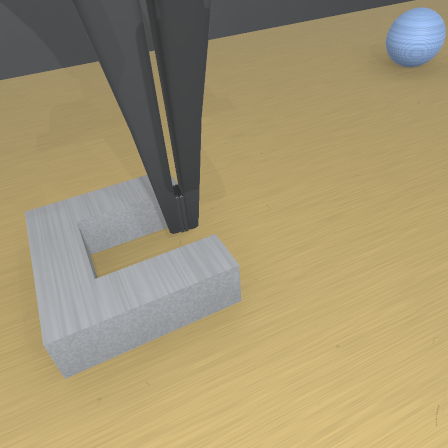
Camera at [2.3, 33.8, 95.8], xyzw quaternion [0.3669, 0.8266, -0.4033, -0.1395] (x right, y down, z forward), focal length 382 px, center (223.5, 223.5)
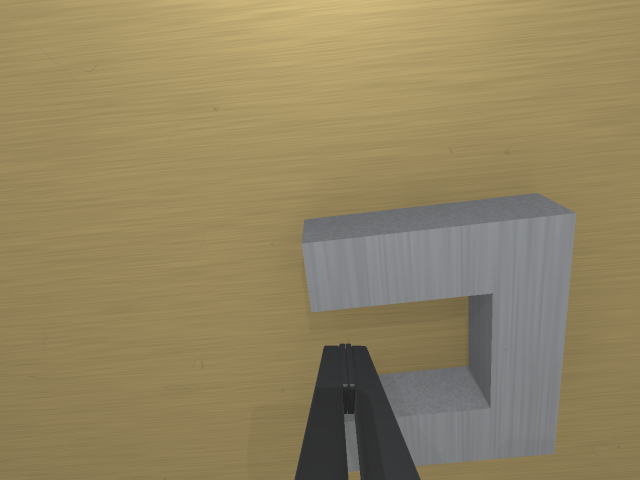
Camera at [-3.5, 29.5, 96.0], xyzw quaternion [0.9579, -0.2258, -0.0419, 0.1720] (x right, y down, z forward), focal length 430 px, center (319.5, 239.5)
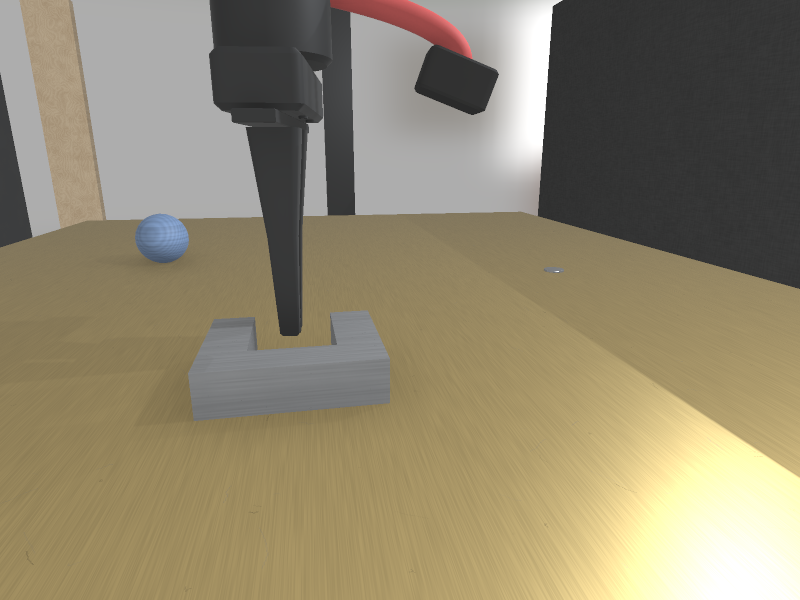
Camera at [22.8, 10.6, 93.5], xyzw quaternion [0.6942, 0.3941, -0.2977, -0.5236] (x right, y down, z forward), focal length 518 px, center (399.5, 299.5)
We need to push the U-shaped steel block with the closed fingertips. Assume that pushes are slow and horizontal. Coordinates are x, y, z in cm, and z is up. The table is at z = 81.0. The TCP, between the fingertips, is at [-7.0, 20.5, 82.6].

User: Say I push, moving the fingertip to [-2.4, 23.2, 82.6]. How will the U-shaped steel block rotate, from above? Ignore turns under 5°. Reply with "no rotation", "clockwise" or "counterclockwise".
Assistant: clockwise

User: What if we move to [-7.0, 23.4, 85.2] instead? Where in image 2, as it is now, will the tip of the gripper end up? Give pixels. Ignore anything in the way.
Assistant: [306, 335]
